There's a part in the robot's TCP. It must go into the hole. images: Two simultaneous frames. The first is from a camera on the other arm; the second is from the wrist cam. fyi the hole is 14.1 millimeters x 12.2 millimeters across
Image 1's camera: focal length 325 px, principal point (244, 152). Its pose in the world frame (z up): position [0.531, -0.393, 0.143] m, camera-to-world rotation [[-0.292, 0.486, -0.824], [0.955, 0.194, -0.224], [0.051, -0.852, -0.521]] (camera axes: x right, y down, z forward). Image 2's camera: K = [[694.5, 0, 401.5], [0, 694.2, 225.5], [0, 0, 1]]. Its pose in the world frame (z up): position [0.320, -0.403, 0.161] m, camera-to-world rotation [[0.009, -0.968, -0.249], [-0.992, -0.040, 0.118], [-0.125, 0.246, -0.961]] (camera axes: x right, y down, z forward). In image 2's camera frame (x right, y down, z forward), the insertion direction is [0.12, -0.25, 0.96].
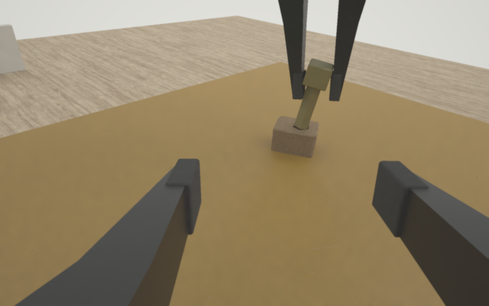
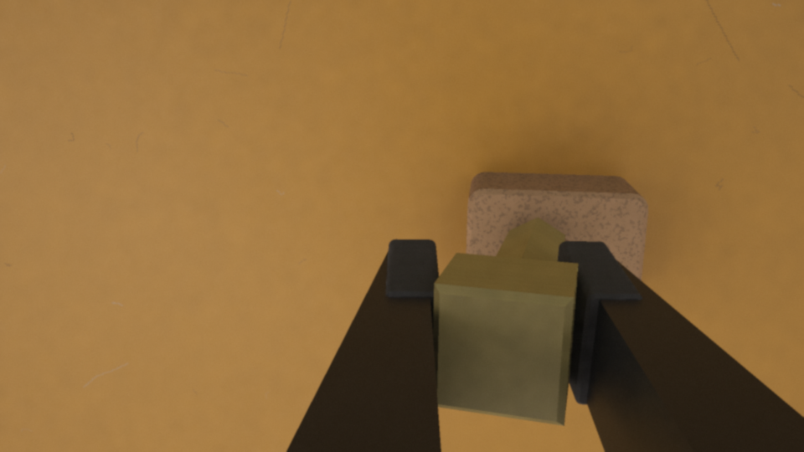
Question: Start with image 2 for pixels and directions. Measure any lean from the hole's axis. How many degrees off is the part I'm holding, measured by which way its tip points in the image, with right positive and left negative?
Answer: 8.4°
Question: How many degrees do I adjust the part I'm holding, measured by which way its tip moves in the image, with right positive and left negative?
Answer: -8.4°
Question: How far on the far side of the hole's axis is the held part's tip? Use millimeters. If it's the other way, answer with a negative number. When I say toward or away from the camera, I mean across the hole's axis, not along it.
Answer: -2.7
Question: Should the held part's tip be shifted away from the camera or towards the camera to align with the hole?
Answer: Away
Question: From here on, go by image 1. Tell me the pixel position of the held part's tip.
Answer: (301, 125)
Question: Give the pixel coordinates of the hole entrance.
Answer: (300, 126)
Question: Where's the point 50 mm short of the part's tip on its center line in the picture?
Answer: (320, 68)
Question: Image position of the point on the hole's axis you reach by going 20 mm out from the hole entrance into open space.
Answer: (304, 104)
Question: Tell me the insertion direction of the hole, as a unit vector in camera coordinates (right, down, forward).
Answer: [-0.05, 0.85, 0.52]
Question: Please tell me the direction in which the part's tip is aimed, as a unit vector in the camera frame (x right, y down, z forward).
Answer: [-0.20, 0.81, 0.55]
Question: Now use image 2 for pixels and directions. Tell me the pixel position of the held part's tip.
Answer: (536, 247)
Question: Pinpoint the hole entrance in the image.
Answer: (536, 258)
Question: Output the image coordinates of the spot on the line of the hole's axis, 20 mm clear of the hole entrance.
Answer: (543, 290)
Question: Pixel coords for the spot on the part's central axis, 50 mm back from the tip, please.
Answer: (502, 346)
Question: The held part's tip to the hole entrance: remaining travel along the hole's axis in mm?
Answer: 1.8 mm
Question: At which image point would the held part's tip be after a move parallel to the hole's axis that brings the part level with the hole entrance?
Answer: (535, 245)
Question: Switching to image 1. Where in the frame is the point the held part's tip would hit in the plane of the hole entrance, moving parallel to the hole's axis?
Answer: (300, 127)
